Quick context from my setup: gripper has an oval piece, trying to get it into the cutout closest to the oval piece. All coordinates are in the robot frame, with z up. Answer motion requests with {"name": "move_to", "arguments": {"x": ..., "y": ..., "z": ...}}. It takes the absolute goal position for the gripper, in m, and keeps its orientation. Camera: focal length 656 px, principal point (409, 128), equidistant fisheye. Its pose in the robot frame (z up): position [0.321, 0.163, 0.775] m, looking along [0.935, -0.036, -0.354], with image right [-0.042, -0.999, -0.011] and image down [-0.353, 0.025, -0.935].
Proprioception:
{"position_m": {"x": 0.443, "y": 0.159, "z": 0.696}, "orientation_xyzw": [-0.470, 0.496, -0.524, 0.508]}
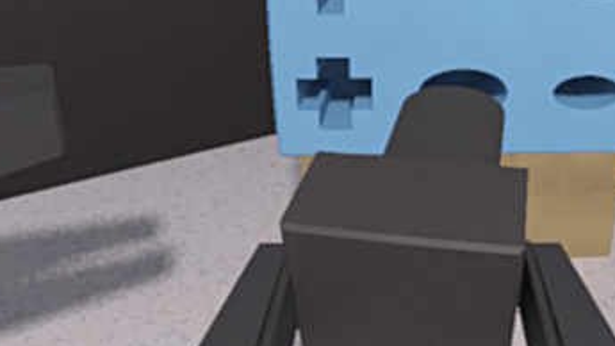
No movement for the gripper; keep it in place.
{"name": "move_to", "arguments": {"x": 0.443, "y": 0.159, "z": 0.696}}
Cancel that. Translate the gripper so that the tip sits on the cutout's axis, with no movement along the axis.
{"name": "move_to", "arguments": {"x": 0.443, "y": 0.153, "z": 0.688}}
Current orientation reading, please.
[-0.470, 0.496, -0.524, 0.508]
